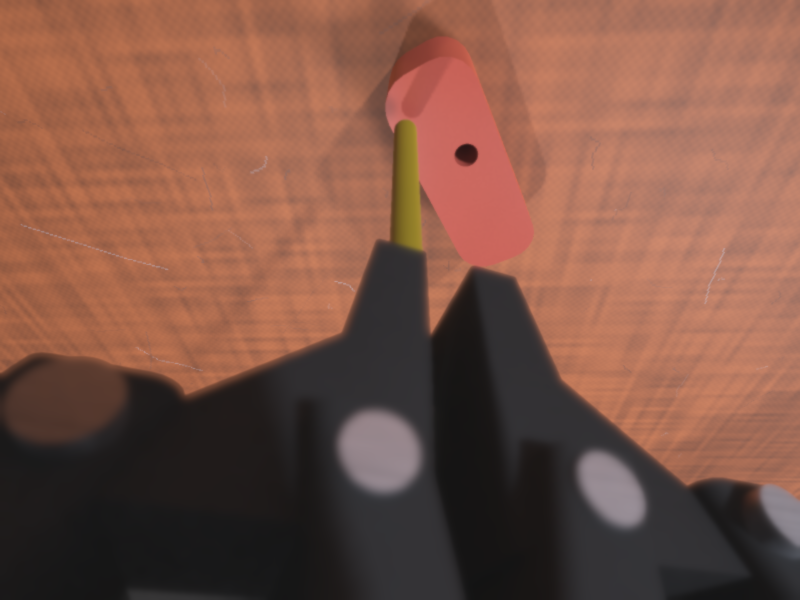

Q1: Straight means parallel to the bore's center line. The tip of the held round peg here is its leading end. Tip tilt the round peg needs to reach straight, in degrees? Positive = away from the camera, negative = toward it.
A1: +1.9°

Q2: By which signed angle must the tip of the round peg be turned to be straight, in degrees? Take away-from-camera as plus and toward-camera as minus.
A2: +1.9°

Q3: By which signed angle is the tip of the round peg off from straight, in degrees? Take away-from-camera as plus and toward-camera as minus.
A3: -1.9°

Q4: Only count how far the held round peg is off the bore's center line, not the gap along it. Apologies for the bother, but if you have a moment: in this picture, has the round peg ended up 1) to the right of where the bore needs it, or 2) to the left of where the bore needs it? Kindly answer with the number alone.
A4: 2

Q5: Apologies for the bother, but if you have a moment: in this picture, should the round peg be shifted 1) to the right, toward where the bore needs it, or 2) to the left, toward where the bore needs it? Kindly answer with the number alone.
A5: 1

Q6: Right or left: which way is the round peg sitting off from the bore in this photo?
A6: left

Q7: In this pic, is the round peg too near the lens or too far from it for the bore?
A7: Too near
